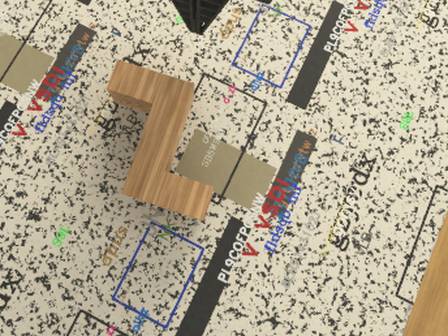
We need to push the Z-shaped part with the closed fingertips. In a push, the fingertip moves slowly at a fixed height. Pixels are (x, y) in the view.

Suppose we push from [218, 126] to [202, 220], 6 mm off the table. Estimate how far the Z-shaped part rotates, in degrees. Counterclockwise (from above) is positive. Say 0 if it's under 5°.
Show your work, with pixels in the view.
In the view, it goes mostly down.
The center of mass is at [160, 141].
The push's line passes right of the center of mass.
Pushing down, right of the center of mass, turns it clockwise.
Answer: -17
